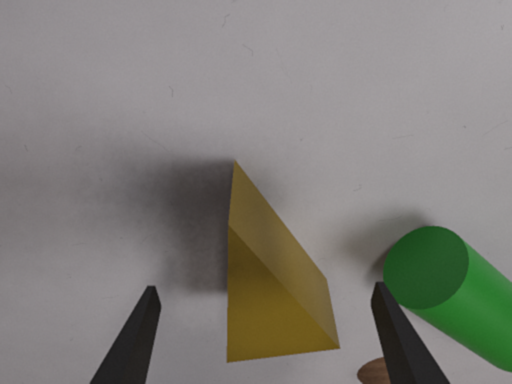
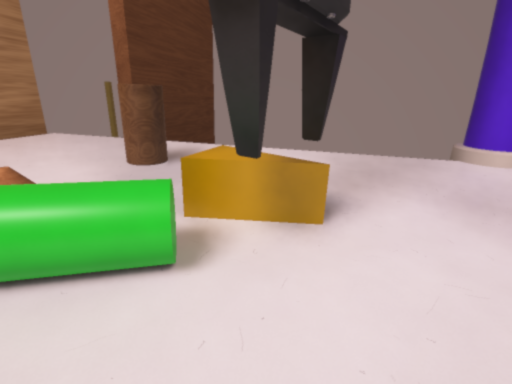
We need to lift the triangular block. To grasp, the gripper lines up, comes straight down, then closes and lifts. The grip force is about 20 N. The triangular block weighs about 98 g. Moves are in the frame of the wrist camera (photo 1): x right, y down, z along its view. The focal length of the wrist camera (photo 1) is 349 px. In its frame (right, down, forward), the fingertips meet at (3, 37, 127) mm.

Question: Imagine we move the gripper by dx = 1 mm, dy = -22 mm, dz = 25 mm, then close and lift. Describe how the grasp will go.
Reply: It's held firmly, and lifts cleanly.

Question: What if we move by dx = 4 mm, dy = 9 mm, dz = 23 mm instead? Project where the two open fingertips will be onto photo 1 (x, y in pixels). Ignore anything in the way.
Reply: (181, 300) and (363, 297)
